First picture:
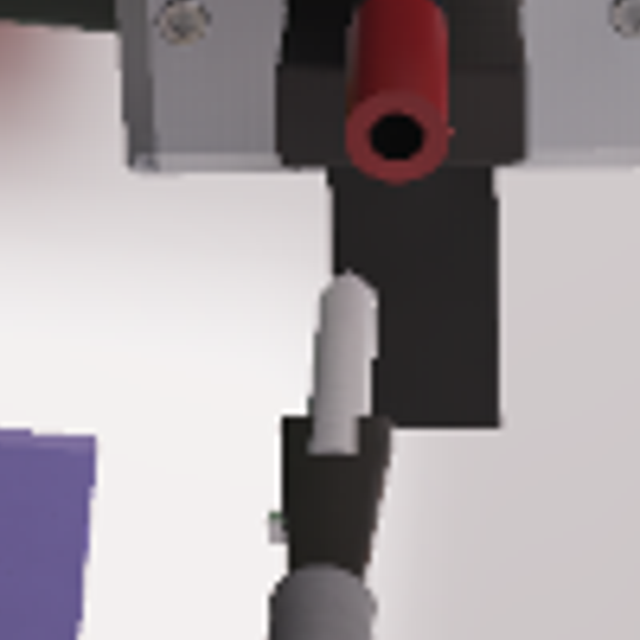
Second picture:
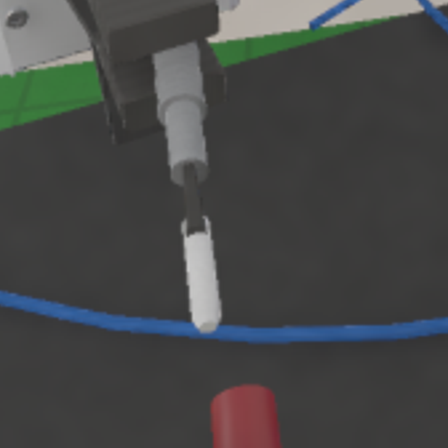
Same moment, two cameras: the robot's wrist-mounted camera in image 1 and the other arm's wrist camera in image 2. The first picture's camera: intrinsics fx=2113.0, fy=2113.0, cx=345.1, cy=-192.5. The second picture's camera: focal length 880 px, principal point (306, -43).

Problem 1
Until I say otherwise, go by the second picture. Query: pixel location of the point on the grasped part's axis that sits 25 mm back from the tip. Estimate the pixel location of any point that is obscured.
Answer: (189, 172)
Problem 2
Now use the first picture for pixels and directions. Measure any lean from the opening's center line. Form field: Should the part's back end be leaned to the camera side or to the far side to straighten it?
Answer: The back end should be leaned 2.4° to the camera side.
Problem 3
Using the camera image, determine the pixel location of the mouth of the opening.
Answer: (396, 137)
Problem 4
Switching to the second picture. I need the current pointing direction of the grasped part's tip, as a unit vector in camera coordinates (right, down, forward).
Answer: [0.20, 0.55, -0.81]
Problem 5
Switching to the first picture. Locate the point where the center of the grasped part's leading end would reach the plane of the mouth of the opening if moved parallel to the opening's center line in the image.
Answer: (353, 180)
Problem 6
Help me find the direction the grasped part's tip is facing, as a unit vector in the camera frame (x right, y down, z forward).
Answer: [0.05, -0.45, 0.89]
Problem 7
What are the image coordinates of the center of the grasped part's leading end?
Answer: (348, 287)
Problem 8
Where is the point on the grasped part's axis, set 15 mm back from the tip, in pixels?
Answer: (334, 464)
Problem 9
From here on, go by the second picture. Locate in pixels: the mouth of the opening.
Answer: (242, 402)
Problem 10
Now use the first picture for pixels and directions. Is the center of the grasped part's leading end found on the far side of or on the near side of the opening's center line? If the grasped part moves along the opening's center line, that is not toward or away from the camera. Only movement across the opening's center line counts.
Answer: far side
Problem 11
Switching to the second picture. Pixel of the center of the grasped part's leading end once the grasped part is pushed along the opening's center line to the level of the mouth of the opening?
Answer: (214, 422)
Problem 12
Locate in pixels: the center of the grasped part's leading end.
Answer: (207, 327)
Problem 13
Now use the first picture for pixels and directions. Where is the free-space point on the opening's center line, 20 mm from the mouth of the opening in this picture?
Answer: (394, 330)
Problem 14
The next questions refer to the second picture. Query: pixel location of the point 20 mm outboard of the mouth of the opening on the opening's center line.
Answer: (227, 248)
